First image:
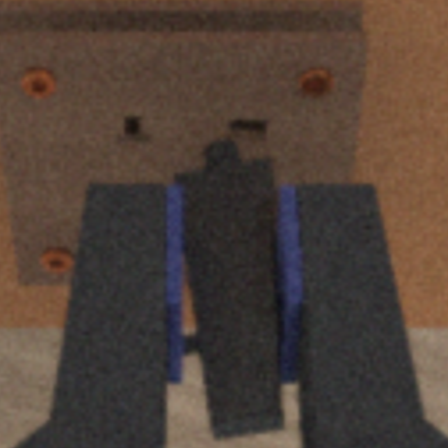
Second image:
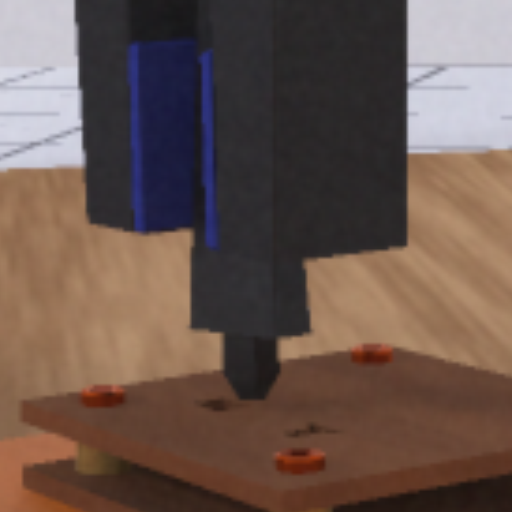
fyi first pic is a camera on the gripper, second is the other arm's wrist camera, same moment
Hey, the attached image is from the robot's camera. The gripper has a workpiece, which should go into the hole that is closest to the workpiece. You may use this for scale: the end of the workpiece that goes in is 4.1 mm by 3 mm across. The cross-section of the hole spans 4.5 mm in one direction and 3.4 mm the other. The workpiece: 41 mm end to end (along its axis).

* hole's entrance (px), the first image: (248, 130)
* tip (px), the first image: (221, 143)
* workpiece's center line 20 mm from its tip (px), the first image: (232, 268)
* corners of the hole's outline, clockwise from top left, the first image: (229, 119), (267, 119), (266, 140), (228, 140)
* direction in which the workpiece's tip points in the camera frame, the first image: [-0.05, -0.75, 0.66]
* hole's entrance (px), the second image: (220, 404)
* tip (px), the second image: (252, 398)
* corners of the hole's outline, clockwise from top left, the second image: (191, 403), (222, 398), (250, 406), (218, 411)
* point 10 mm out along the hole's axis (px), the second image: (216, 292)
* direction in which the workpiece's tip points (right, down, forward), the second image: [0.03, 0.99, -0.10]
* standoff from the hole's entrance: 0.9 mm
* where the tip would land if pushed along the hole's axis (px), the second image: (252, 408)
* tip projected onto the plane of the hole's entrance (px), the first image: (221, 138)
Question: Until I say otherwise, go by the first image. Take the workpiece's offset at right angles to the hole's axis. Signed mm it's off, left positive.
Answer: 3.2 mm
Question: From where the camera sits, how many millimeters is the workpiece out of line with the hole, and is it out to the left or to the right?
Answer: 3.2 mm, to the left
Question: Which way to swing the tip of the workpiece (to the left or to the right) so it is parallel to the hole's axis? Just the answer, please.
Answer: right
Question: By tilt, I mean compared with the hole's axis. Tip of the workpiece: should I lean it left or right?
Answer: Right.
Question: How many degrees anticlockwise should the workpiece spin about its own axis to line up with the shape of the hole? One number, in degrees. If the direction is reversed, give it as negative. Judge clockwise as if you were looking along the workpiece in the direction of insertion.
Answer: -11
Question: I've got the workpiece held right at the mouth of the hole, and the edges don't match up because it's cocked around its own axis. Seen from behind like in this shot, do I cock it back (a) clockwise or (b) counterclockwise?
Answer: a
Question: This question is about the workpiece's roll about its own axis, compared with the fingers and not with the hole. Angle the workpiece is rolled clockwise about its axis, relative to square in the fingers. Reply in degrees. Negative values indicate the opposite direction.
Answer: -11
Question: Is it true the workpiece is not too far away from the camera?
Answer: No
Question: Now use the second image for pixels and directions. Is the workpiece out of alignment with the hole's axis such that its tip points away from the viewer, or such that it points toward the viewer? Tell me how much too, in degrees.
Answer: toward, 3 degrees
